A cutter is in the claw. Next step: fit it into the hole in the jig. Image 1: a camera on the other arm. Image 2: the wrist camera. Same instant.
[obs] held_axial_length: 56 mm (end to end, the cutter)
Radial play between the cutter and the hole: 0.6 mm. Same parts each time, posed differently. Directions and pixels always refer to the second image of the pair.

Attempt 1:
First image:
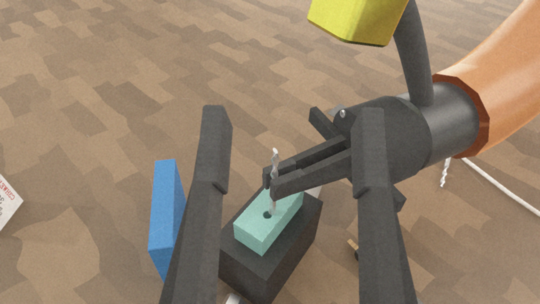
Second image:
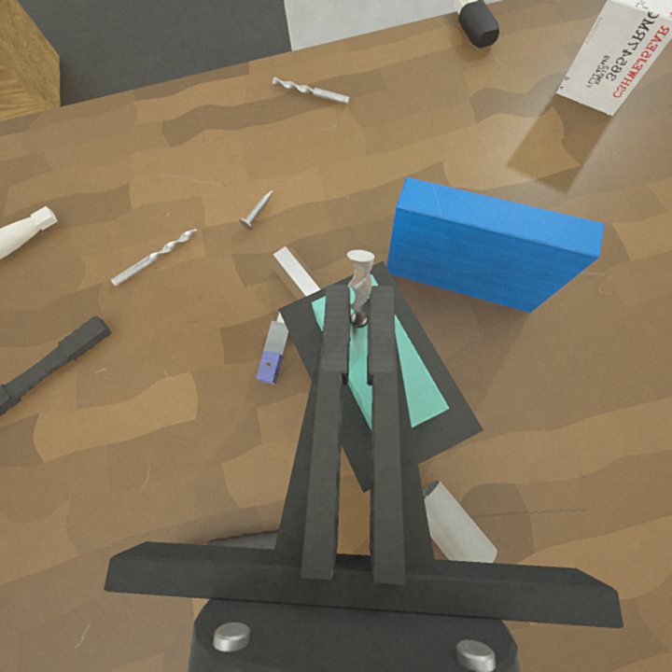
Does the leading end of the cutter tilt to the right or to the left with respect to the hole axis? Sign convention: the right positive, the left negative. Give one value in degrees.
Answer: 0
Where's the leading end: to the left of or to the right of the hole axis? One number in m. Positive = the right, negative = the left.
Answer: +0.0001
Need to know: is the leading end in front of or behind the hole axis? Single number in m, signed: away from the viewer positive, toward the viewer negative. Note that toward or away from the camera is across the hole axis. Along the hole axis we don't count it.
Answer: -0.0034
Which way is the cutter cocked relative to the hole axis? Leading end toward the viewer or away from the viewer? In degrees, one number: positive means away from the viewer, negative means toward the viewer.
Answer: 0
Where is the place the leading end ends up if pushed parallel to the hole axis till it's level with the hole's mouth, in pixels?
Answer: (358, 346)

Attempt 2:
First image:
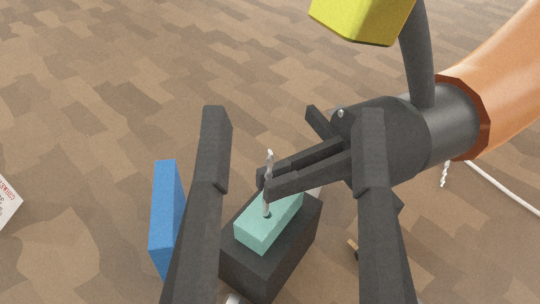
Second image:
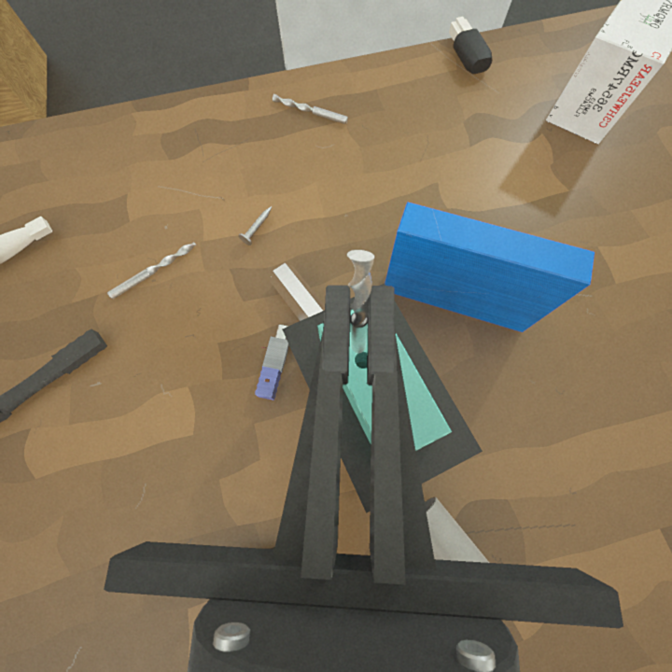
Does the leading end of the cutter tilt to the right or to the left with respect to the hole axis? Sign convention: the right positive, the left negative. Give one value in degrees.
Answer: +2
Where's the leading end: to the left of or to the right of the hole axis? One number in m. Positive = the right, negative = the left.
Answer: -0.0023
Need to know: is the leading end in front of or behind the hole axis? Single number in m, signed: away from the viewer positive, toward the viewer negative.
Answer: +0.0025
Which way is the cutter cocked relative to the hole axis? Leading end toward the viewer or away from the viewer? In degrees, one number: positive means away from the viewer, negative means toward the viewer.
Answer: +2
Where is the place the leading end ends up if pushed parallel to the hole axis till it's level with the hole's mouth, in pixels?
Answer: (357, 351)

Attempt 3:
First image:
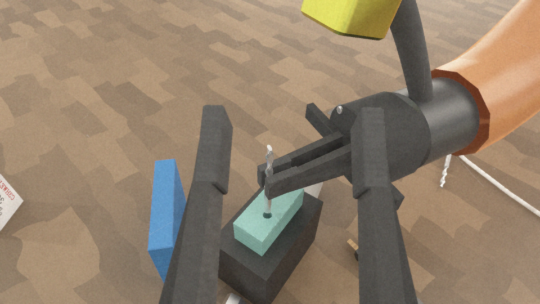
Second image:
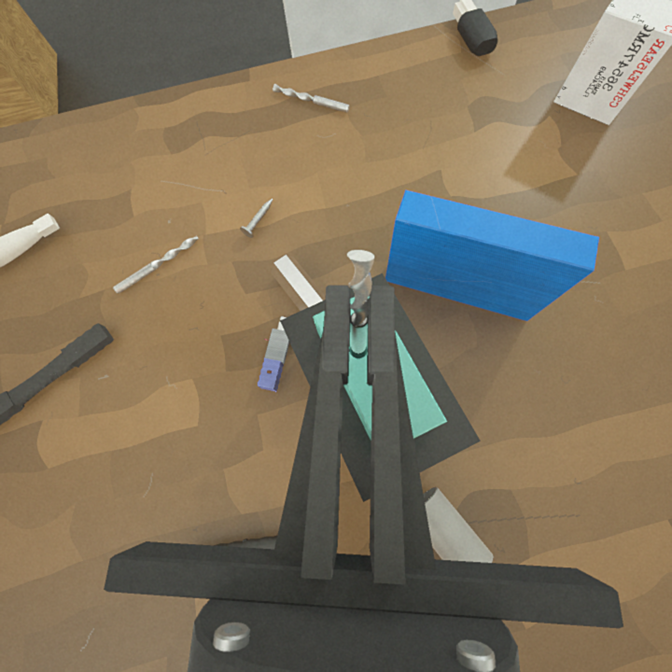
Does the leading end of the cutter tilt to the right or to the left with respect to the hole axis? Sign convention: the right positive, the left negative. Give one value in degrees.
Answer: 0
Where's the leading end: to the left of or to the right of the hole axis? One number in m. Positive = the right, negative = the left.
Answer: 0.0000
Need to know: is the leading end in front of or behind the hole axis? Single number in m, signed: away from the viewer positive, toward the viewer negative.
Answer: 0.0000
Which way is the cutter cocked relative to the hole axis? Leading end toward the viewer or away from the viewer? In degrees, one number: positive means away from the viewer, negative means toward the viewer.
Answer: 0
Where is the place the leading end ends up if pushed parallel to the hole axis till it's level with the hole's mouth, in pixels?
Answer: (358, 349)

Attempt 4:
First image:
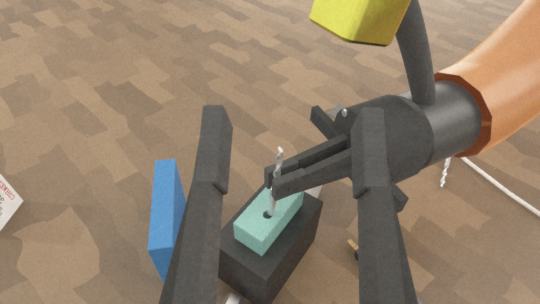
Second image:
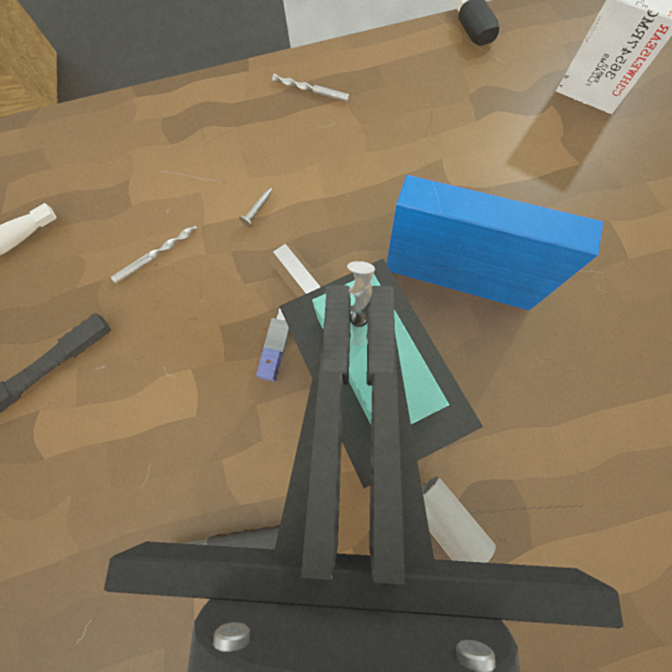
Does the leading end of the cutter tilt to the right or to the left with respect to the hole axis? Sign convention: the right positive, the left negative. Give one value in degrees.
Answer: 0
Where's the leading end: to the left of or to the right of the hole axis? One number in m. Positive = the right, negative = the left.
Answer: -0.0001
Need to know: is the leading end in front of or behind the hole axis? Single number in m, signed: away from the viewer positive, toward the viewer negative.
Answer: -0.0023
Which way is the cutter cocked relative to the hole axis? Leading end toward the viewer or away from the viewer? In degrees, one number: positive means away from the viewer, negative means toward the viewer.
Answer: +4
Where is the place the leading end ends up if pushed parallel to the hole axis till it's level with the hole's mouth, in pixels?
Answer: (358, 339)

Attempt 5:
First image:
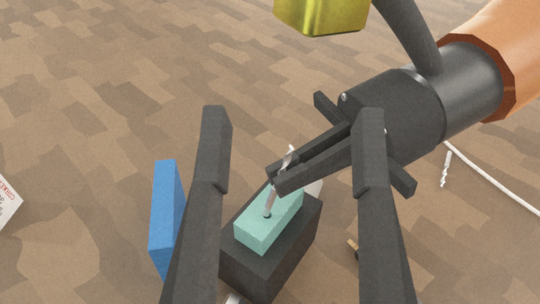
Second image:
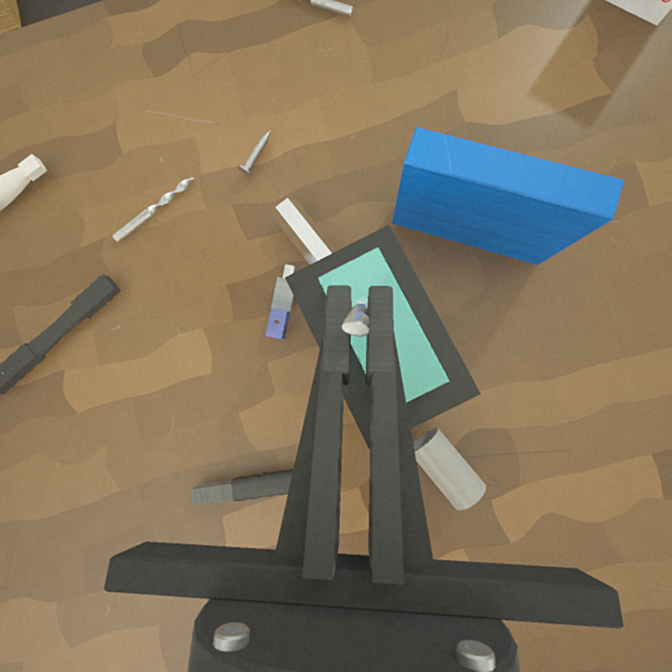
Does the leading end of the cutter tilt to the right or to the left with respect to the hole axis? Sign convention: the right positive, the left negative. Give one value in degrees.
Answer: +1
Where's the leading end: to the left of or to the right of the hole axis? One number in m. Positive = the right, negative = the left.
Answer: -0.0005
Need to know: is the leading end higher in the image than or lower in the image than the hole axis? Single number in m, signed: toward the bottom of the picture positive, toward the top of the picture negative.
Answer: -0.0020
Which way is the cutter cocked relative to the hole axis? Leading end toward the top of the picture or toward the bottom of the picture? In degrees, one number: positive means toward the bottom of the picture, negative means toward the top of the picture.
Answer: -15
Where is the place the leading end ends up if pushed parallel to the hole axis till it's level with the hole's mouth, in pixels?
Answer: (362, 305)
